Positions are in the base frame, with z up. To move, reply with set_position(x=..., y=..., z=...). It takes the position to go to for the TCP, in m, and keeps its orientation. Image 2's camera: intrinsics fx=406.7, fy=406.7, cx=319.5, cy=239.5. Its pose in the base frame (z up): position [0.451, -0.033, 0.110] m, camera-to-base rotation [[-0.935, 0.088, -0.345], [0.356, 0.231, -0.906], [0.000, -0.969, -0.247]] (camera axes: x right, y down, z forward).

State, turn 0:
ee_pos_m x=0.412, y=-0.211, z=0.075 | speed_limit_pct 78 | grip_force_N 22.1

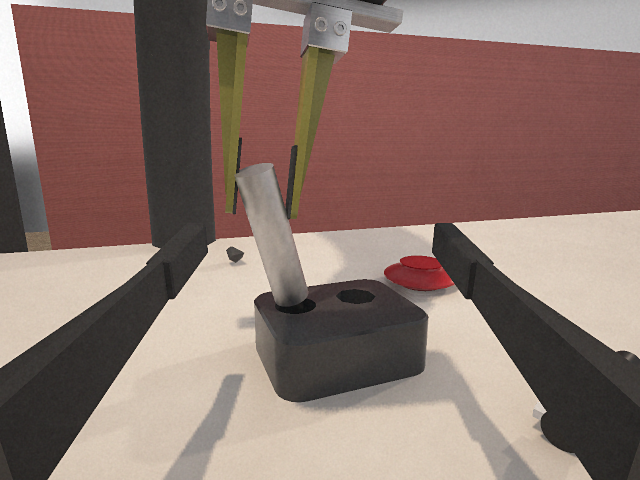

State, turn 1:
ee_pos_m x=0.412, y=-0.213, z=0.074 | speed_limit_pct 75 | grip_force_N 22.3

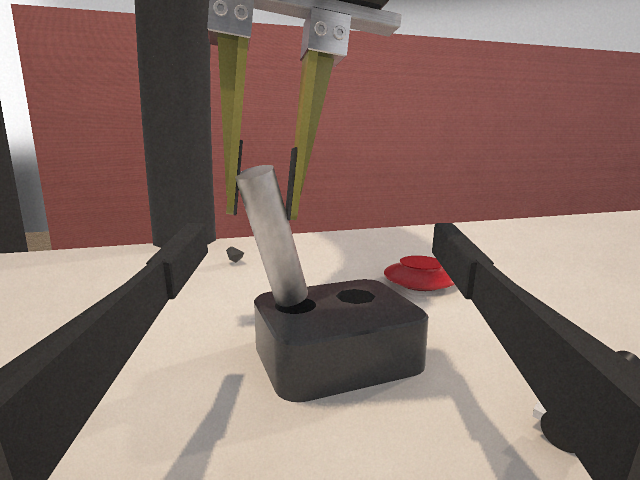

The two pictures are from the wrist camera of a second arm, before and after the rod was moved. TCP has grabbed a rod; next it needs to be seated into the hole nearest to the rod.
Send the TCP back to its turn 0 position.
set_position(x=0.412, y=-0.211, z=0.075)
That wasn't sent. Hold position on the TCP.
set_position(x=0.412, y=-0.213, z=0.074)
